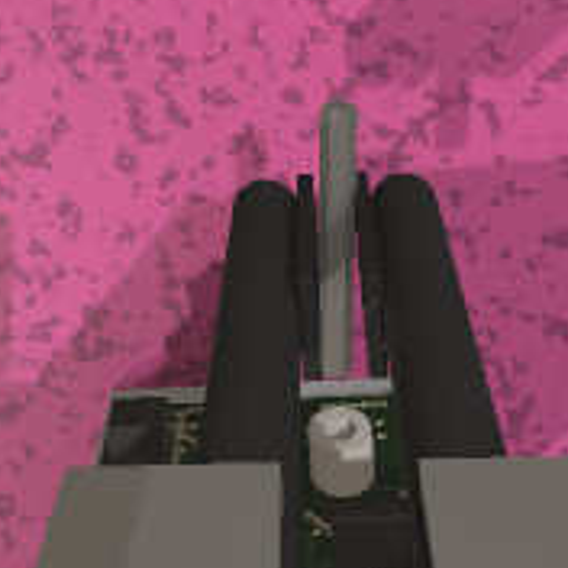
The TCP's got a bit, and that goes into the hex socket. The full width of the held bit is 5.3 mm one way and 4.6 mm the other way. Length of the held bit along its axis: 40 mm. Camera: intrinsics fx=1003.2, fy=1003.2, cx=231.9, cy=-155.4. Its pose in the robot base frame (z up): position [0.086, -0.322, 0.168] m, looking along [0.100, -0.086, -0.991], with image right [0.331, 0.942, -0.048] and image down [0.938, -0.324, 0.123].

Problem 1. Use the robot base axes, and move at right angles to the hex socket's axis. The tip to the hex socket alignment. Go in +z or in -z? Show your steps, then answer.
Move right ≈ 0.2 mm, along [0.25, 0.97, 0.00]
Move away from the camera ≈ 5.1 mm, along [0.00, 0.00, -1.00]
z: 0.2 × 0.0 + 5.1 × -1.0 = -5.1 mm
Answer: -z
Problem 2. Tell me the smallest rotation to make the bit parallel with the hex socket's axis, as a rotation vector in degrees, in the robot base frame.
[0, 0, 5]
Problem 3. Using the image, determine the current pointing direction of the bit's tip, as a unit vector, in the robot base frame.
[0.94, -0.34, 0.00]
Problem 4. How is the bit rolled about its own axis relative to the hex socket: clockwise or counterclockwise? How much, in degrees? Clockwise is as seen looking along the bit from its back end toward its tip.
Unclear from this view: probably between 27° clockwise and 4° counterclockwise. A closer look or another angle would help.
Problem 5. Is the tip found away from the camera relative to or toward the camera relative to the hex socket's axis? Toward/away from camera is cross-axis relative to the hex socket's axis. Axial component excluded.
toward
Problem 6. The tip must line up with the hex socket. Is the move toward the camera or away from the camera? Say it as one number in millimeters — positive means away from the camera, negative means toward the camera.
5.1
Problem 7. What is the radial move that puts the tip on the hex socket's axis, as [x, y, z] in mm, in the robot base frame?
[0.1, 0.3, -5.1]
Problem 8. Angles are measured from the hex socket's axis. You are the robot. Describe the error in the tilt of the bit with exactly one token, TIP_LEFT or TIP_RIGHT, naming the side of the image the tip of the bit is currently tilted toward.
TIP_LEFT
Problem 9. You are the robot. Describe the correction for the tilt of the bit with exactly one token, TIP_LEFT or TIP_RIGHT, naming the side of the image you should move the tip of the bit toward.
TIP_RIGHT
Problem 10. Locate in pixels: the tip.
(333, 368)
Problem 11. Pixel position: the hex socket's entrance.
(339, 428)
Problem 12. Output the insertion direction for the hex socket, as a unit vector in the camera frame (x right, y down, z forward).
[0.08, 0.99, 0.12]
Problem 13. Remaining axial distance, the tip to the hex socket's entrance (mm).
13.5 mm
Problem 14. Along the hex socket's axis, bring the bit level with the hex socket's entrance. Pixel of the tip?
(339, 452)
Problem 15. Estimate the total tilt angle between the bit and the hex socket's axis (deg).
5°
